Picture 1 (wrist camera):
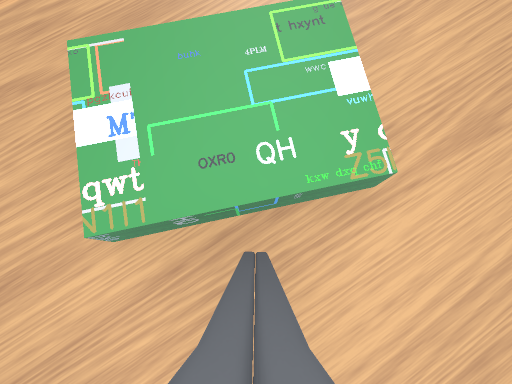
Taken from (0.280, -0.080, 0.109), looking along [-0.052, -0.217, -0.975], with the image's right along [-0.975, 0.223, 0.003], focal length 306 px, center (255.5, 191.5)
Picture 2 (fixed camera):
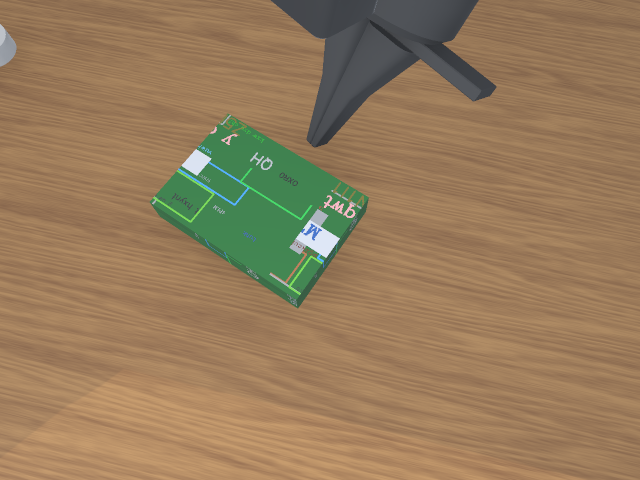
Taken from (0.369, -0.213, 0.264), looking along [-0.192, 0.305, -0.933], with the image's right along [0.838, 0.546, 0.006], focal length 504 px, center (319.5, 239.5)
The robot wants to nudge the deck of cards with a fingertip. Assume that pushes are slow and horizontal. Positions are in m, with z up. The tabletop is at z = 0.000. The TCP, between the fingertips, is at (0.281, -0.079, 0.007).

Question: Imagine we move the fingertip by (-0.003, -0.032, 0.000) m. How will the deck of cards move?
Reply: It slides along with almost no turn.
